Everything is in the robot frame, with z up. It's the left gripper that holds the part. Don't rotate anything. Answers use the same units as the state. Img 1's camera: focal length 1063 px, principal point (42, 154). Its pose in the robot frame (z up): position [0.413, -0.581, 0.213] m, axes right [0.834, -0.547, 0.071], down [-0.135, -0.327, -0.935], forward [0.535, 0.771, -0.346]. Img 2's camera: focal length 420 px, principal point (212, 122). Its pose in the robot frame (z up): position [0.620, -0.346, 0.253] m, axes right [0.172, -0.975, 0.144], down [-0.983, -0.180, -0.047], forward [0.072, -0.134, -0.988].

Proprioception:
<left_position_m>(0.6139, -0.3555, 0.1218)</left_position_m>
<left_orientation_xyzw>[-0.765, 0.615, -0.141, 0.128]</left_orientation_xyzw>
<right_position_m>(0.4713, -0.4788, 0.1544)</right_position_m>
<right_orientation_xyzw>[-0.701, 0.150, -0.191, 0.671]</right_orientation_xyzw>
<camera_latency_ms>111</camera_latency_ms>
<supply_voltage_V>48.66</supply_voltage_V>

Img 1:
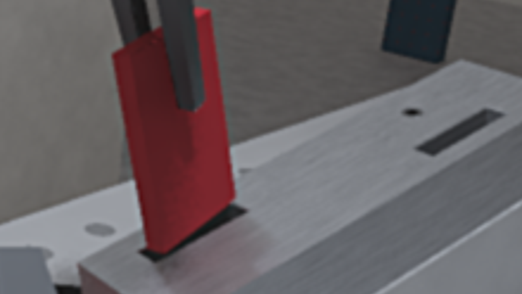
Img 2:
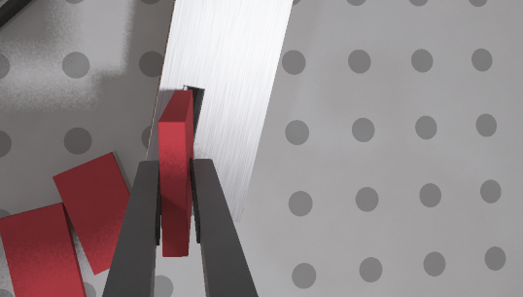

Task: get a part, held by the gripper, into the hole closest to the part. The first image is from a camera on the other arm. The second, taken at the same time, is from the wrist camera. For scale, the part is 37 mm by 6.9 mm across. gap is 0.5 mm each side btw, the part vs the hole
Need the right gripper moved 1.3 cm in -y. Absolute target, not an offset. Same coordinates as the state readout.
(0.4713, -0.4918, 0.1544)
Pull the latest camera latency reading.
111 ms
